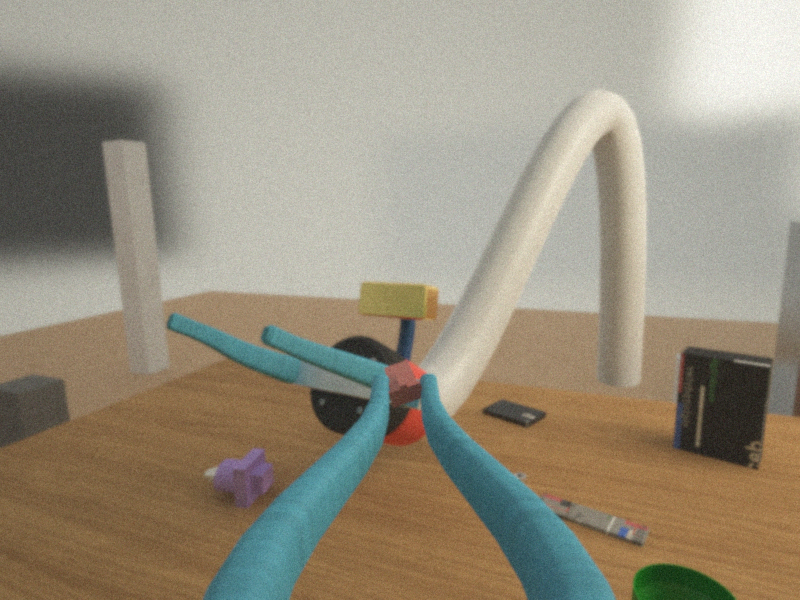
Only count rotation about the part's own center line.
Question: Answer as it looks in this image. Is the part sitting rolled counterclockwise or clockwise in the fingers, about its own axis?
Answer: Counterclockwise
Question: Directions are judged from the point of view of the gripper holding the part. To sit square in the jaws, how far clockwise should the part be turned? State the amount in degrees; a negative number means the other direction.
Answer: 17
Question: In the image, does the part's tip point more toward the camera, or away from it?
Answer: Away
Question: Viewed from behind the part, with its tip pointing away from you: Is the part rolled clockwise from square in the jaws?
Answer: No
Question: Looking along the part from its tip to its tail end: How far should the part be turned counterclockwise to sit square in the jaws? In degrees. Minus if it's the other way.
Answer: 17
